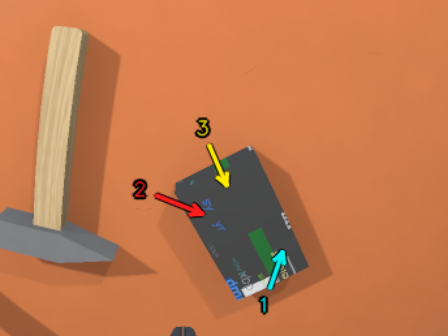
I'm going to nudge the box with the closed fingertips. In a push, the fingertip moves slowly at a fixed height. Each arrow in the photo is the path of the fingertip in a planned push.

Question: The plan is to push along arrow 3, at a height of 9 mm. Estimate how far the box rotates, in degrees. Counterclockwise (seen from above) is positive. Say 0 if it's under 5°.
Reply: 0
